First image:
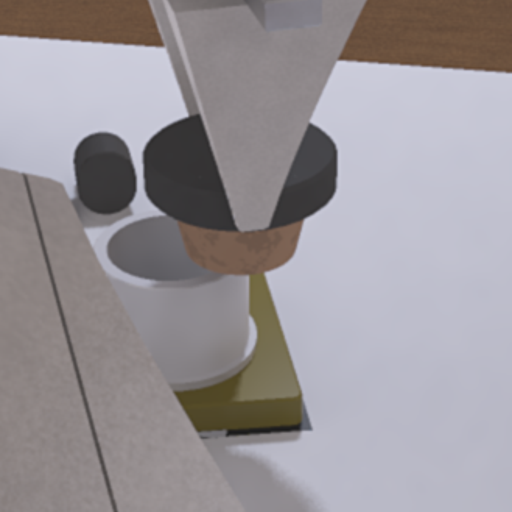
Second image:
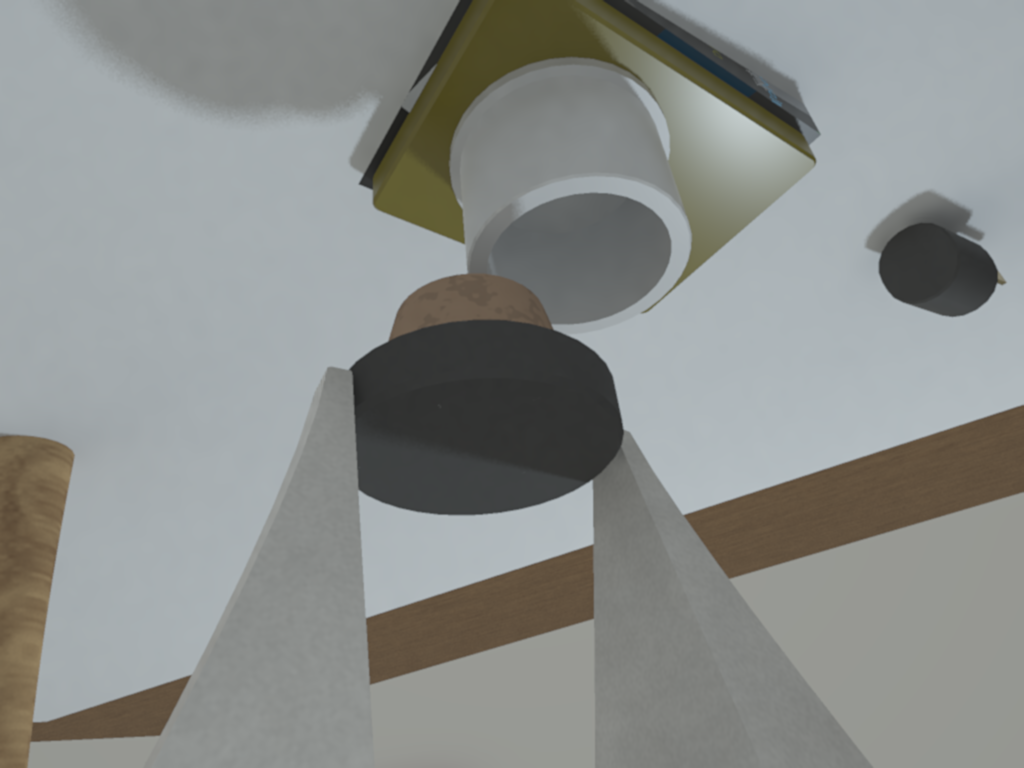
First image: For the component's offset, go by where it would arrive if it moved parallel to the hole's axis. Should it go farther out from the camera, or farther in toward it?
Farther out from the camera, 11.8 mm.

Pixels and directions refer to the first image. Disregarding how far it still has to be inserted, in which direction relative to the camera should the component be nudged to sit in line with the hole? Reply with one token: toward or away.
away

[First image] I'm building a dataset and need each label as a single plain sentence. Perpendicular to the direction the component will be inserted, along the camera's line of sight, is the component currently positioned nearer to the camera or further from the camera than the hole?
It is positioned nearer to the camera.

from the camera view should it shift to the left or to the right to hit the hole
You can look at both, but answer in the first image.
to the left

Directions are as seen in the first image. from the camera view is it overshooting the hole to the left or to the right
to the right

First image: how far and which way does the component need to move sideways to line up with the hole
18.1 mm left
